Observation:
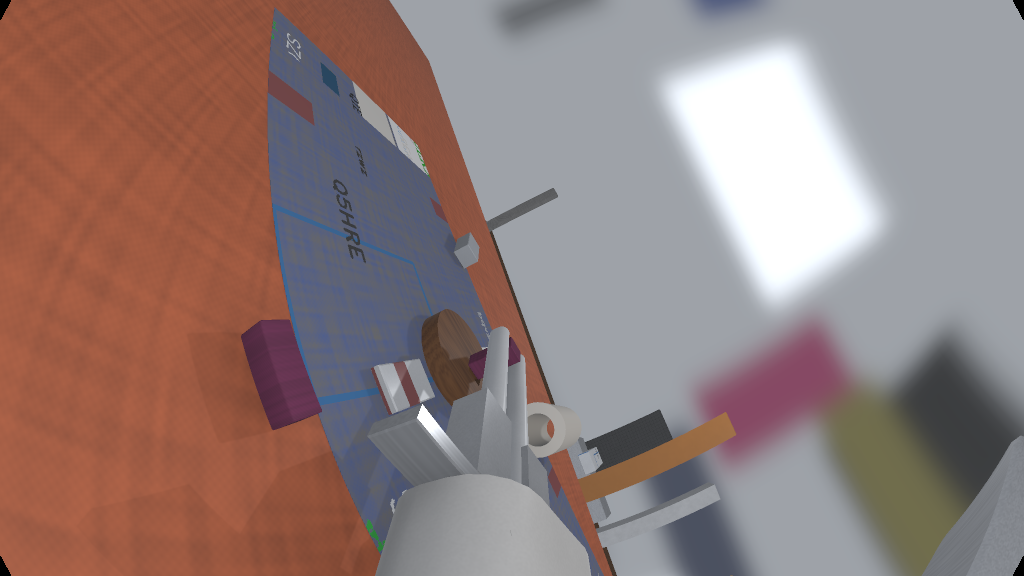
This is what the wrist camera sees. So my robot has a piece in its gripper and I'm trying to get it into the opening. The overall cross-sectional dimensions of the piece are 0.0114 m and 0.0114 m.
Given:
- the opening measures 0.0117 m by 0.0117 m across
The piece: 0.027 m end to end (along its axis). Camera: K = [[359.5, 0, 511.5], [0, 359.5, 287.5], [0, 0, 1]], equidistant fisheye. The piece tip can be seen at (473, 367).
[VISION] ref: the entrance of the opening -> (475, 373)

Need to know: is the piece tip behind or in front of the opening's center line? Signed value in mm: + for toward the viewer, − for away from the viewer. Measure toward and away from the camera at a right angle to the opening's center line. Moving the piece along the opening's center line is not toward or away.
1.5
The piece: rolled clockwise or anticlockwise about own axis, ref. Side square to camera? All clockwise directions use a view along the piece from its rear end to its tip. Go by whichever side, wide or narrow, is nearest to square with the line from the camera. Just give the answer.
anticlockwise
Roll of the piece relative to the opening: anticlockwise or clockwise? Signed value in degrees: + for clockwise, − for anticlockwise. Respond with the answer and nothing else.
-4.1
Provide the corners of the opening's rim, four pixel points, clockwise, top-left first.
(471, 360), (481, 376), (478, 386), (468, 370)
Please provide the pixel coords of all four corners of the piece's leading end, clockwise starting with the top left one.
(470, 354), (479, 369), (478, 380), (467, 365)
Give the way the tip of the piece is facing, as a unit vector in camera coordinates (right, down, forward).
[-0.89, 0.44, 0.16]
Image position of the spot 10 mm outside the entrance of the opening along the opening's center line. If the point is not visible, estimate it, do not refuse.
(490, 366)
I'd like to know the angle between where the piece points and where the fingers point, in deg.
90.0 deg
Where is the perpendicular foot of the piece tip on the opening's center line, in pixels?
(477, 372)
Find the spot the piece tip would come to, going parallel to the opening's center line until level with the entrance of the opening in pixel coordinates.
(472, 368)
